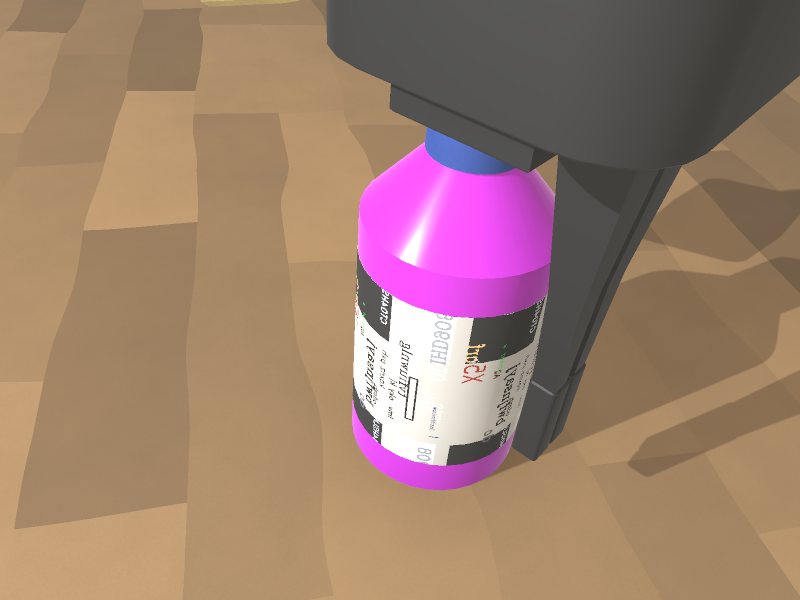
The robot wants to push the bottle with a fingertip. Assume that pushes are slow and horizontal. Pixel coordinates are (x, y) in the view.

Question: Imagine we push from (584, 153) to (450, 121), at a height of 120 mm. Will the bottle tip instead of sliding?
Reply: Yes
